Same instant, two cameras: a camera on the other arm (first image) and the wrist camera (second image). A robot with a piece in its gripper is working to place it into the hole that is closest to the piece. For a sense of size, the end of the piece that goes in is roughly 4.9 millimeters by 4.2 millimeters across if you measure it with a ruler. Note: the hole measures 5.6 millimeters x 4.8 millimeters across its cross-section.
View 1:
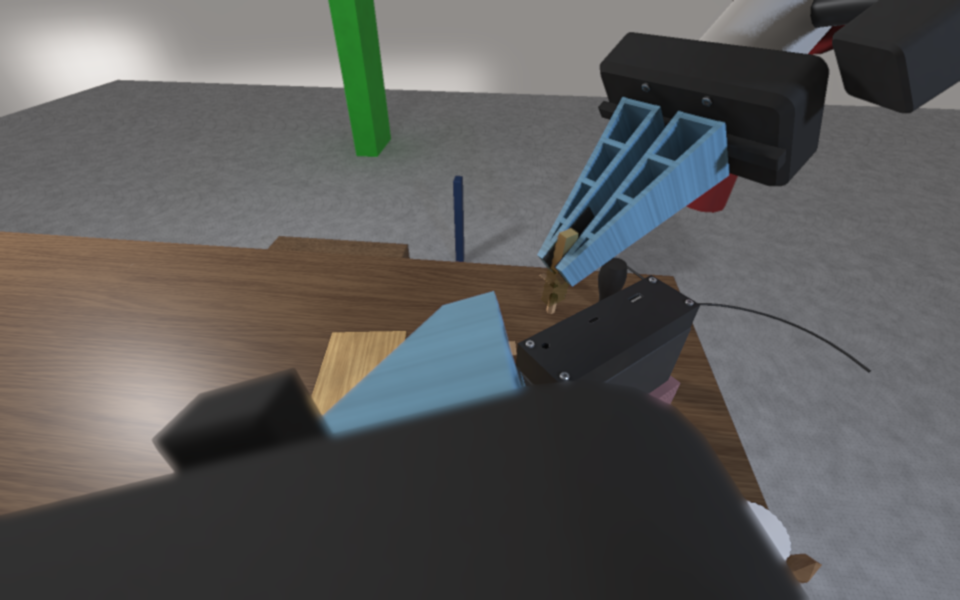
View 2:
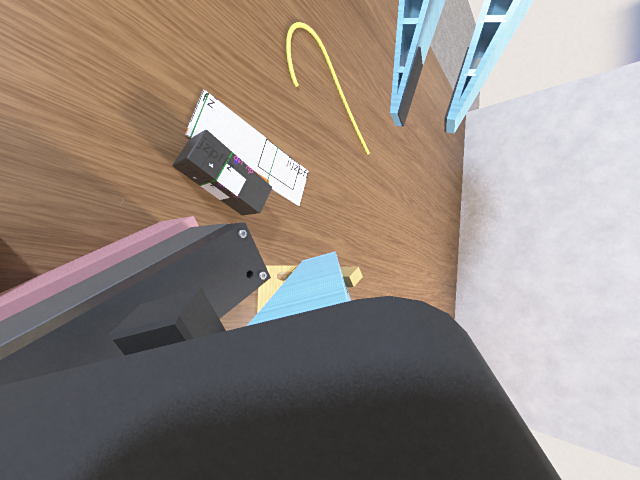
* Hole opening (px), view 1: (545, 345)
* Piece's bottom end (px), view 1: (550, 311)
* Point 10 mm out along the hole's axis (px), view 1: (547, 334)
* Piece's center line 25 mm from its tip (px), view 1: (557, 278)
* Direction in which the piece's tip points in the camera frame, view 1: [-0.05, 0.72, 0.69]
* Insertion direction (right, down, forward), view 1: [-0.01, 0.77, 0.64]
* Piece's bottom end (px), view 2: (279, 276)
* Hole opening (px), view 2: (249, 274)
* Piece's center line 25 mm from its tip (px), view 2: (309, 276)
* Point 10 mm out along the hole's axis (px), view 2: (259, 275)
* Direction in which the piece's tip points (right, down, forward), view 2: [-0.71, 0.08, 0.70]
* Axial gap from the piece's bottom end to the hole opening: 29.4 mm
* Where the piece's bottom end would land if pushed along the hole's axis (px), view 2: (250, 272)
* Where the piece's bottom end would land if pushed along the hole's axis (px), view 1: (545, 346)
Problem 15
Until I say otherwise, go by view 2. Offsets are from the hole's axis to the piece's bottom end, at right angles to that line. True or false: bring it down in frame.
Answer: True
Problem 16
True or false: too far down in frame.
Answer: False
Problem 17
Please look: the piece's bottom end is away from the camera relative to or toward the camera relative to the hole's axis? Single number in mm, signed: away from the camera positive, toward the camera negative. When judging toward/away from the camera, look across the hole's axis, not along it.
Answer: 0.4
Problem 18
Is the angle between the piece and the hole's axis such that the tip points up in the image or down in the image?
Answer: Down
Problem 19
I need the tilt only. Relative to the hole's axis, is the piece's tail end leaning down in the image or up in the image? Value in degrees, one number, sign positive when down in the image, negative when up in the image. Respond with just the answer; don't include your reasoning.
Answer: -4
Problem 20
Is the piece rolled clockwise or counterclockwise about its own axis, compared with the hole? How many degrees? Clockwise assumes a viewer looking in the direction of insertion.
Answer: Hard to tell from this view: probably between 10 deg clockwise and 21 deg counterclockwise. A closer look or another angle would help.
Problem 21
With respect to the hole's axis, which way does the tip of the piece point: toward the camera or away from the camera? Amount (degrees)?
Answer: 3 deg away
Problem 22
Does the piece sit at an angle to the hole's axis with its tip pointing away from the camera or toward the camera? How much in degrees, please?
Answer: 3 deg away
